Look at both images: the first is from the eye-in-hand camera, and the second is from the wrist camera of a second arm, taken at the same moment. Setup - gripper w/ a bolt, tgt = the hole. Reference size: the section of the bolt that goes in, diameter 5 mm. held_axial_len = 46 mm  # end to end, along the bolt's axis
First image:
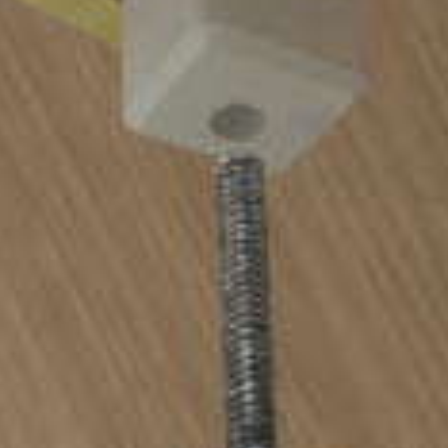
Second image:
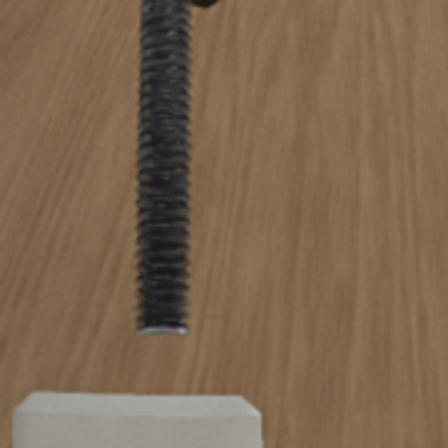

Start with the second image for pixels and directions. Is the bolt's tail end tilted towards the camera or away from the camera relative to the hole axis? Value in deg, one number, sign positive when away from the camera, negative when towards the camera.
0
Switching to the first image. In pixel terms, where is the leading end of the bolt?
[240, 165]
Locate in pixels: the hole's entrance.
[238, 122]
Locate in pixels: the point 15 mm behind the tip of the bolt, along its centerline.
[245, 298]
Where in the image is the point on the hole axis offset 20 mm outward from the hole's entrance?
[245, 297]
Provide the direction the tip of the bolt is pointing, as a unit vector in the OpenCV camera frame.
[-0.03, -0.92, 0.39]
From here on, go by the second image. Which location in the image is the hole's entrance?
[161, 395]
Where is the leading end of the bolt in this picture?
[161, 335]
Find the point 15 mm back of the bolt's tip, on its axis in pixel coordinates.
[163, 162]
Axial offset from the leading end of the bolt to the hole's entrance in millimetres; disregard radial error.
5.1 mm
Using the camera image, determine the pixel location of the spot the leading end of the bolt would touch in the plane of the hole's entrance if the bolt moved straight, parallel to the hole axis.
[161, 395]
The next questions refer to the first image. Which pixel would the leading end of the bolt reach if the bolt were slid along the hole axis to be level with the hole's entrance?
[238, 122]
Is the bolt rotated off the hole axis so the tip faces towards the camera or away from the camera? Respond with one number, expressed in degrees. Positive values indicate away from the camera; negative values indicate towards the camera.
0
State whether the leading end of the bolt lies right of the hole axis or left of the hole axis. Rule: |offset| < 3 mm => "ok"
ok
